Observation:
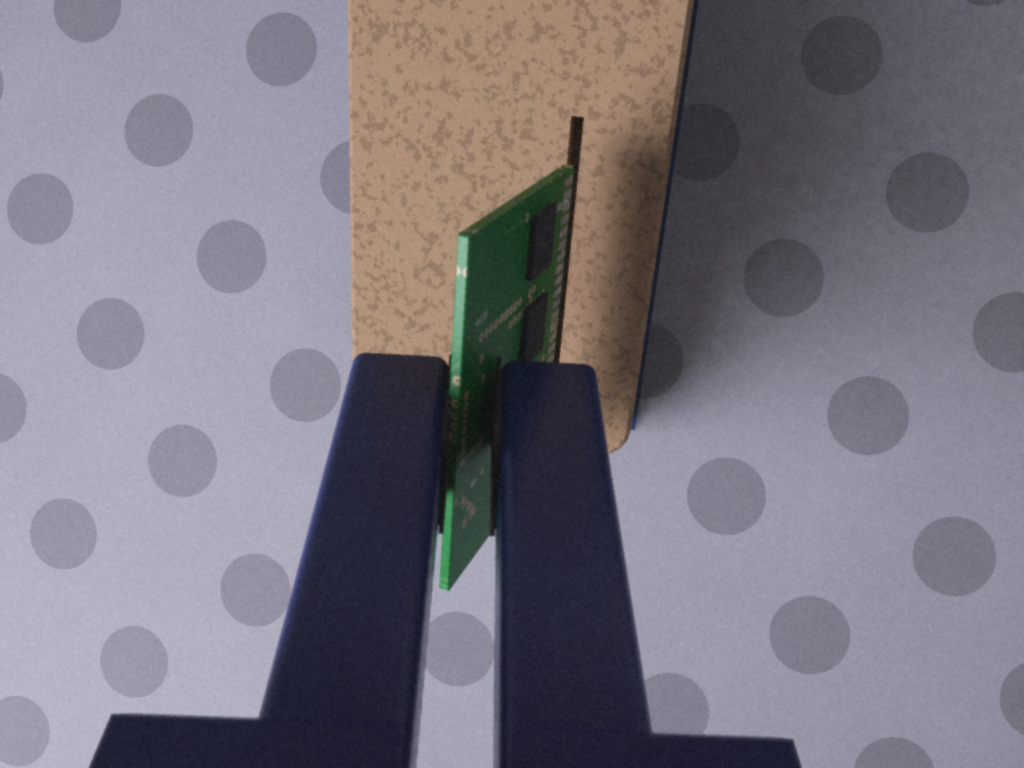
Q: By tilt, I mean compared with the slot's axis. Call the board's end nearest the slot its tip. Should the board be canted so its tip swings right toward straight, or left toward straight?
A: Left
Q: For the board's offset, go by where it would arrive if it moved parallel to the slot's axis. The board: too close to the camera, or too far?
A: Too far
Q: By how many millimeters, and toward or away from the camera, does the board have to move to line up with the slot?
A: 5.0 mm toward the camera.
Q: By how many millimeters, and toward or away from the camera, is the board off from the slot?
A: 5.0 mm away from the camera.
